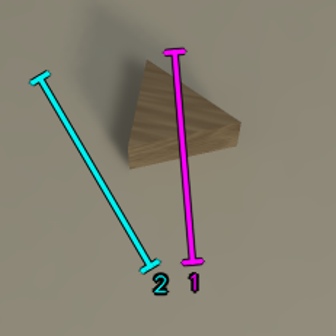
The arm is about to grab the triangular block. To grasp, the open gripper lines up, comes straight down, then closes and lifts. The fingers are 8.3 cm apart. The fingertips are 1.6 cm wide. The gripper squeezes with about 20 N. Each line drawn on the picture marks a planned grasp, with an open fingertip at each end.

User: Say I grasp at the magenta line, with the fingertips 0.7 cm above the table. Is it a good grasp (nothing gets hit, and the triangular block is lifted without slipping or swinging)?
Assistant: Yes
